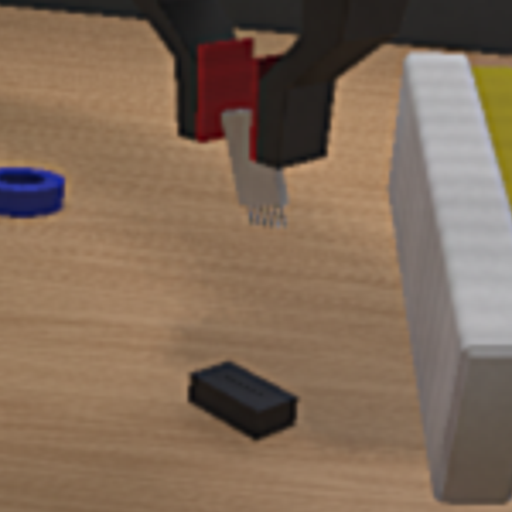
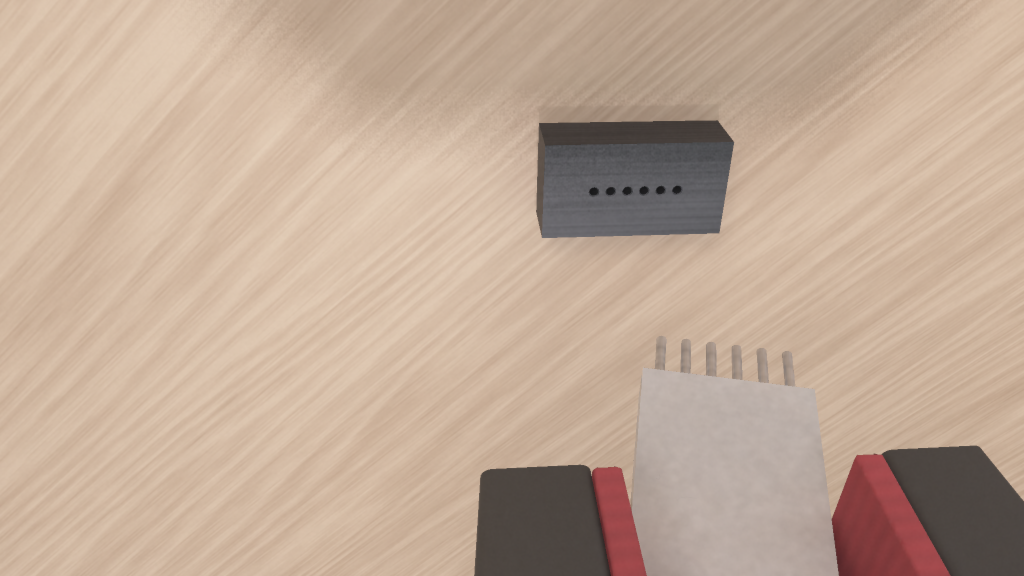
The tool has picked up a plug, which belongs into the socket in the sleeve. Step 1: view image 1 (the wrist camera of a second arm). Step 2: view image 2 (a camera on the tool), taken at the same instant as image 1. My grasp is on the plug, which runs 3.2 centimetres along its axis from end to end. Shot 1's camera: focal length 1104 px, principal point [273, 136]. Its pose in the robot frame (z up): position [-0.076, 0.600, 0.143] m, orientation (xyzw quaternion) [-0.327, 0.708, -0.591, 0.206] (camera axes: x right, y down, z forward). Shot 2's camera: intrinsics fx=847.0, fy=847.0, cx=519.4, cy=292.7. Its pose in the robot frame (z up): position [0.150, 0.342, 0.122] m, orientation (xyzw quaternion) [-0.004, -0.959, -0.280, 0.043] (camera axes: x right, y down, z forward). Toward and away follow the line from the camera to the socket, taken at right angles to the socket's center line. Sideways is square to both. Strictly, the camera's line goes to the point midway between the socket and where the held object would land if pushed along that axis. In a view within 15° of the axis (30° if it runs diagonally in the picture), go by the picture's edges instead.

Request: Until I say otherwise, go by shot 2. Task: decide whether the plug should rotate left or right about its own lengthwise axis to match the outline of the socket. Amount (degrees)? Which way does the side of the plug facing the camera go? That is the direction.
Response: 0.0 degrees
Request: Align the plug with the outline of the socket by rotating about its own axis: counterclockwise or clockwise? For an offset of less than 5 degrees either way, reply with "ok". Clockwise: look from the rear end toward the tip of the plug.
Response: ok
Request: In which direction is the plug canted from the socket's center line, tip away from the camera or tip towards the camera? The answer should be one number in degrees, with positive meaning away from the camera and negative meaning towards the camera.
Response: -1.5
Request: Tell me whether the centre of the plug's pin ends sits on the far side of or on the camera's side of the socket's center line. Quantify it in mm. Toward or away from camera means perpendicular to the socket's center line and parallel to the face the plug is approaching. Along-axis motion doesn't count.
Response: 3.9 mm to the camera's side
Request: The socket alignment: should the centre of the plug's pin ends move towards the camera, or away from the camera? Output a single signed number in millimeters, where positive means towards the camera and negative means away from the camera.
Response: -3.9
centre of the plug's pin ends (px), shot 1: [268, 225]
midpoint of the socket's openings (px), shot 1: [243, 384]
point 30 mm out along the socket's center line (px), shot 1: [253, 282]
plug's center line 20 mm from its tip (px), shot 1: [254, 154]
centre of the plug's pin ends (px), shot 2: [723, 346]
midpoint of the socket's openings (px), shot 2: [635, 191]
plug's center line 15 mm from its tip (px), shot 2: [726, 463]
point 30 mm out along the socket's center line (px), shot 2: [685, 299]
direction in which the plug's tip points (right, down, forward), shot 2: [0.16, -0.65, 0.74]
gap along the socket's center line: 45.3 mm
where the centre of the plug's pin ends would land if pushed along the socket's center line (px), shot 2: [635, 165]
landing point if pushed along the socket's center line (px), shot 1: [253, 380]
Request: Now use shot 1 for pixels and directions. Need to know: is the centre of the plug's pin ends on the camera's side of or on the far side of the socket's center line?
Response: far side
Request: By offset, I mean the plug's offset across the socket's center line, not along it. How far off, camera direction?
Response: 3.3 mm too far from the camera.
